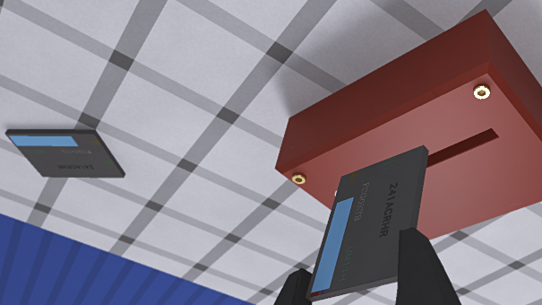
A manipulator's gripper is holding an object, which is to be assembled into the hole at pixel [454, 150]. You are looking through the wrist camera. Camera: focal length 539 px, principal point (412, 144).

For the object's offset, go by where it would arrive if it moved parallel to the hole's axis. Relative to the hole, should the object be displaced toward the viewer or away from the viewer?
Away from the viewer
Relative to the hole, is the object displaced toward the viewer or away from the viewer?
Toward the viewer
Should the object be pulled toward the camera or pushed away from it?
pushed
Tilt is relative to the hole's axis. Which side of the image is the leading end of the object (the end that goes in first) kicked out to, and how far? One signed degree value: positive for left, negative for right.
-5.1°
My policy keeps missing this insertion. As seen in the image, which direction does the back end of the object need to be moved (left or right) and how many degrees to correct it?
Right, 5.1 degrees
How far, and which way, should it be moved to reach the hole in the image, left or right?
18 mm right
